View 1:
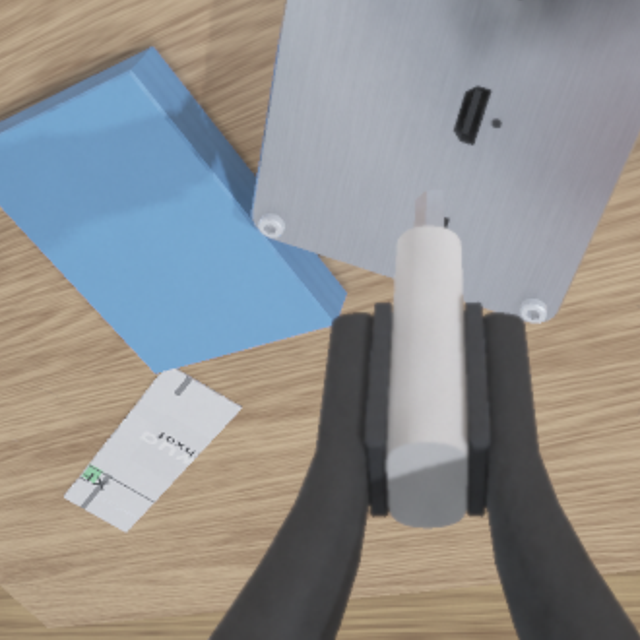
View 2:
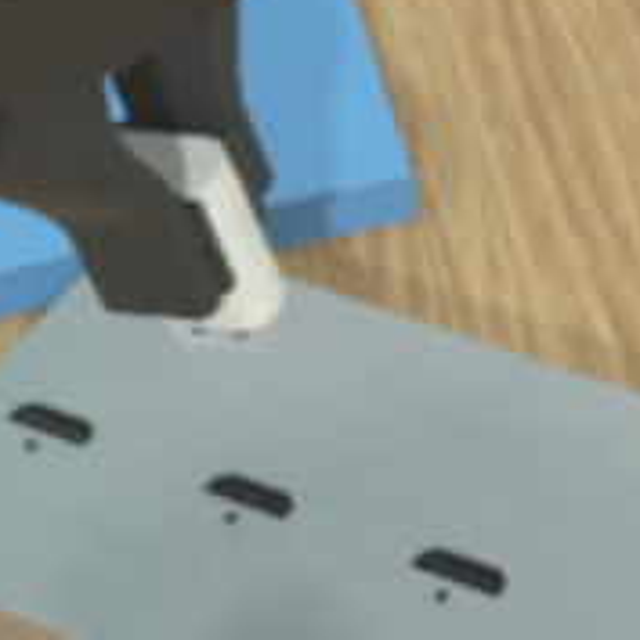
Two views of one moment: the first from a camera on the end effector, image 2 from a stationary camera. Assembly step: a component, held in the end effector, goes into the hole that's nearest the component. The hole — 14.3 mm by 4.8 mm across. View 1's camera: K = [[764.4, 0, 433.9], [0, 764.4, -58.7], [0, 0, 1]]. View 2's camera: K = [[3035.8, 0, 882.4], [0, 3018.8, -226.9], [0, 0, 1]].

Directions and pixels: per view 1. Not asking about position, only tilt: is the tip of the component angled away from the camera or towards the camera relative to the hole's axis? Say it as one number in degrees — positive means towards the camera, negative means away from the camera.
2

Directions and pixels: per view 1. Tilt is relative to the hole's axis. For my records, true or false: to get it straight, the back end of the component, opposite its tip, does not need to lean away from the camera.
True

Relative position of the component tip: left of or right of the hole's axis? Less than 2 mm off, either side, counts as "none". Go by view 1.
Left

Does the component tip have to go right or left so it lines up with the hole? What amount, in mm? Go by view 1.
Right, 2.7 mm

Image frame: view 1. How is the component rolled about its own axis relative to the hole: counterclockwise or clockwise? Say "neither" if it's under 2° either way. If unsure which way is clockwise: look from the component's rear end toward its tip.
Counterclockwise

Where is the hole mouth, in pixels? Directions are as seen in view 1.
(471, 114)

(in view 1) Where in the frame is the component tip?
(429, 220)

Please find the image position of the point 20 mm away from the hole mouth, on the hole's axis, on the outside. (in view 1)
(454, 187)

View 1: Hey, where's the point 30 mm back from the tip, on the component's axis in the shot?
(428, 409)

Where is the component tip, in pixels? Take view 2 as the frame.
(233, 338)

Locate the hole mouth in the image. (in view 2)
(251, 493)

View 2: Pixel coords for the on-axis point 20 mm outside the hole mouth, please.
(232, 394)

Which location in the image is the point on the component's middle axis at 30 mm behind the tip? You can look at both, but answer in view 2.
(172, 204)

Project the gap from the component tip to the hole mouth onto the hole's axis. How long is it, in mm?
28.4 mm

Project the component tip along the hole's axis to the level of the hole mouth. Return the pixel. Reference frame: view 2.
(260, 480)

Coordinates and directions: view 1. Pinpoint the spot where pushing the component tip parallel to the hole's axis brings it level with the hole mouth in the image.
(457, 112)
